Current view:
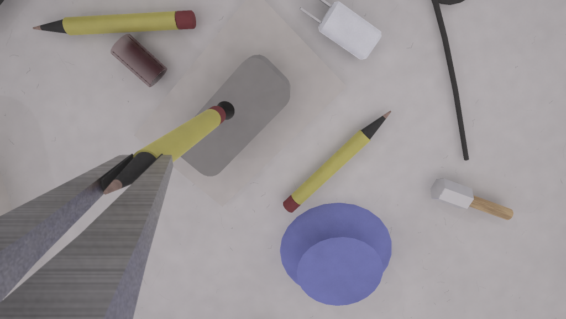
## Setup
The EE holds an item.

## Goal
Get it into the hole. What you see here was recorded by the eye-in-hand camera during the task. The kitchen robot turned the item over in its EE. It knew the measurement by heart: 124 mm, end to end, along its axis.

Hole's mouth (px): (225, 110)
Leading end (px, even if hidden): (217, 114)
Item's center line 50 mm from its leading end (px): (189, 134)
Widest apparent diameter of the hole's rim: 20 px
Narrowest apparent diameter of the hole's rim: 18 px
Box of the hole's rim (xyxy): [215, 101, 234, 119]
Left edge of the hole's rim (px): (215, 110)
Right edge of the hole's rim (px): (234, 110)
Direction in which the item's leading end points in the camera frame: [0.12, -0.34, 0.93]
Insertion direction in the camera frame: [0.02, -0.37, 0.93]
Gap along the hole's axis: 15.0 mm
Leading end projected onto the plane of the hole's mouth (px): (221, 109)
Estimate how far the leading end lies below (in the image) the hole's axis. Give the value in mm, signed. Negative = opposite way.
-0.7
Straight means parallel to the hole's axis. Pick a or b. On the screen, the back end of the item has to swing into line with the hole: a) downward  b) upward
a
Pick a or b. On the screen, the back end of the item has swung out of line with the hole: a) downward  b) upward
b
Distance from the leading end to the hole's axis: 2.8 mm
